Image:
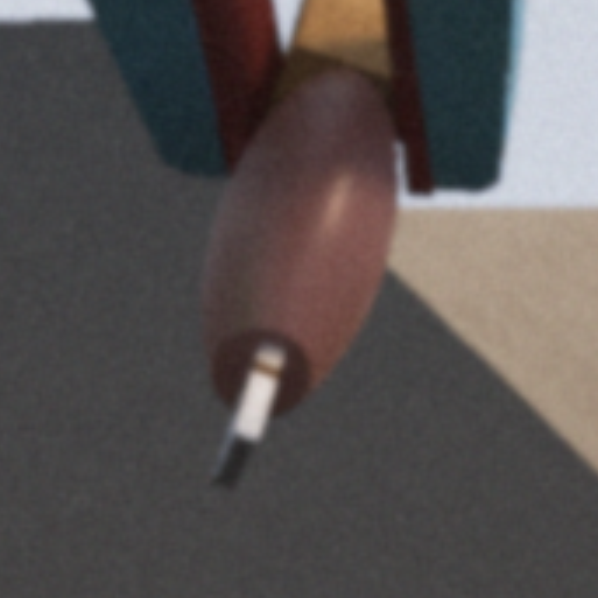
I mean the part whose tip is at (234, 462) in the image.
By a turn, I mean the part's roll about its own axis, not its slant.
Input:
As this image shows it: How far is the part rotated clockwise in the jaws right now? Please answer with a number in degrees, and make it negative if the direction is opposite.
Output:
23
